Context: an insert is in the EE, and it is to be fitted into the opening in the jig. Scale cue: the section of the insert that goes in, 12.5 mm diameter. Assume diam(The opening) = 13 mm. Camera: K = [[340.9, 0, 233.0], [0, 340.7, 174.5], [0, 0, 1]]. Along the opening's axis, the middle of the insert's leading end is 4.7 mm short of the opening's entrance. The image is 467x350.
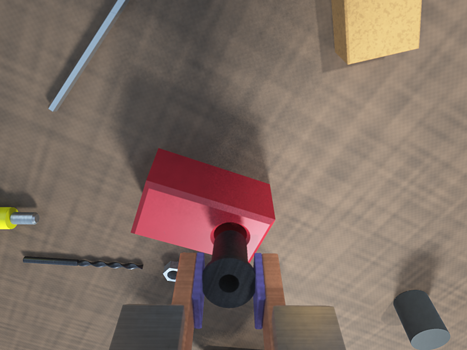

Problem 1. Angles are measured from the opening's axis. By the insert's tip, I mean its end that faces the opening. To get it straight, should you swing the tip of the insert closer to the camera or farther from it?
closer
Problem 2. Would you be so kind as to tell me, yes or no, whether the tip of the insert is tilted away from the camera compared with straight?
Yes
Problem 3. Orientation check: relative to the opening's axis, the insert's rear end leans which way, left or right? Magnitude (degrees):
Left, 1°
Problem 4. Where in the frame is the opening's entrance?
(230, 237)
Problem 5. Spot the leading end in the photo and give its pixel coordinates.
(230, 245)
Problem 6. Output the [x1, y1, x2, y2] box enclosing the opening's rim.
[213, 224, 247, 249]
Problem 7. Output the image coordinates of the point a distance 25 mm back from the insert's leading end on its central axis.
(229, 281)
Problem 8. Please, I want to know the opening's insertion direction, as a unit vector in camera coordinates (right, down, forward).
[0.00, -0.55, 0.84]
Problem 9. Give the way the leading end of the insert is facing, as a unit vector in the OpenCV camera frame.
[0.01, -0.24, 0.97]
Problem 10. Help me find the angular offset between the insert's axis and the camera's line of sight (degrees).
25°
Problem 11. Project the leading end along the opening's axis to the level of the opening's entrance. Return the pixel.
(230, 236)
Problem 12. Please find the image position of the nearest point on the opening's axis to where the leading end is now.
(230, 246)
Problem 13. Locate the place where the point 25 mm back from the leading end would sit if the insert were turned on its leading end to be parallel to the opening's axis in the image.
(229, 303)
